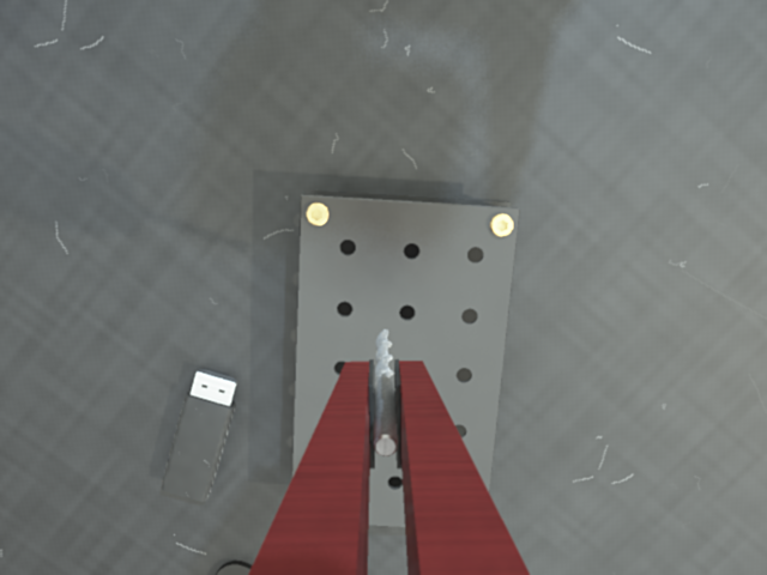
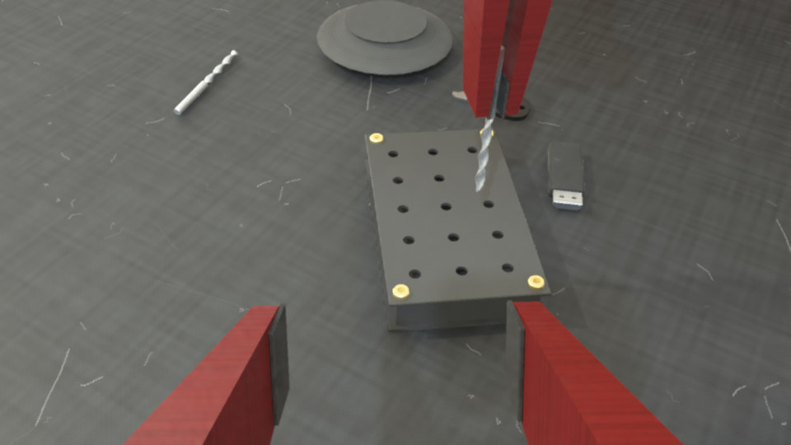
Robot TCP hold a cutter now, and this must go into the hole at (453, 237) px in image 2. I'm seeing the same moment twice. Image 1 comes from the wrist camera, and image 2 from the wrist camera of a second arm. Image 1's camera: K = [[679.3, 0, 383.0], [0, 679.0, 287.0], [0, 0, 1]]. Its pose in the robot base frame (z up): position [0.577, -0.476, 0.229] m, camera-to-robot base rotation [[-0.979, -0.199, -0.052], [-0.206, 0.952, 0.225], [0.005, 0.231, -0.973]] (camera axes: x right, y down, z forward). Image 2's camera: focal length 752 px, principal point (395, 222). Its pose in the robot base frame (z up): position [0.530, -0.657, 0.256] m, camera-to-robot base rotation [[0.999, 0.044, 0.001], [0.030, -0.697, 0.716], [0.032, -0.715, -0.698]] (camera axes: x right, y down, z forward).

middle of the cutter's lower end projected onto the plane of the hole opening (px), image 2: (471, 237)
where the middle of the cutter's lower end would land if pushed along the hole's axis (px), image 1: (383, 308)
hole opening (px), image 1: (407, 312)
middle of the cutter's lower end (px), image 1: (383, 336)
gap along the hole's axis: 29 mm
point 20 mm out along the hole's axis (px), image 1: (410, 331)
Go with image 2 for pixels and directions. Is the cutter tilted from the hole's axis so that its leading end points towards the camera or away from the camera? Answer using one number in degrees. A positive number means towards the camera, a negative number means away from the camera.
0
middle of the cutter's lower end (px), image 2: (478, 188)
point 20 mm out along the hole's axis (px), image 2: (457, 204)
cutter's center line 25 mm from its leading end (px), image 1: (384, 366)
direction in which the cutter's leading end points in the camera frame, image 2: [-0.03, 0.72, 0.70]
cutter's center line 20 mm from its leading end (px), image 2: (483, 151)
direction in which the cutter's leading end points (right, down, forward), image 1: [-0.01, -0.23, 0.97]
